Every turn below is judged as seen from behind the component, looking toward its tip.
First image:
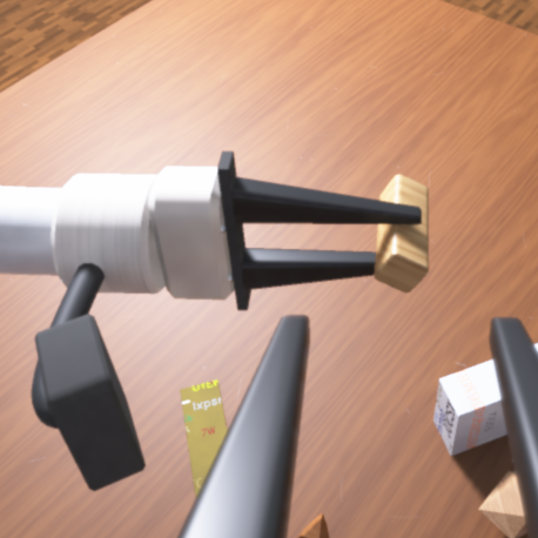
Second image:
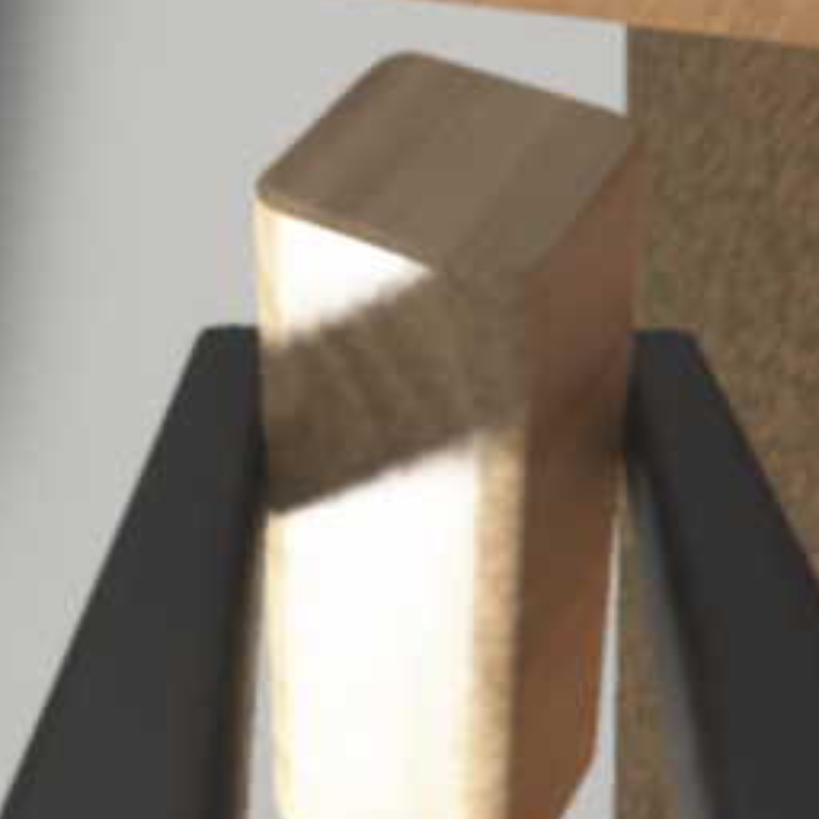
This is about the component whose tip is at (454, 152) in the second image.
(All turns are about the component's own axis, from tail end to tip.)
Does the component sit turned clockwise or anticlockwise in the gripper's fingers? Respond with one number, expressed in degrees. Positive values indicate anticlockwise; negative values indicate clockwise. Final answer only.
28.9
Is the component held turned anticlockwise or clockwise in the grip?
anticlockwise
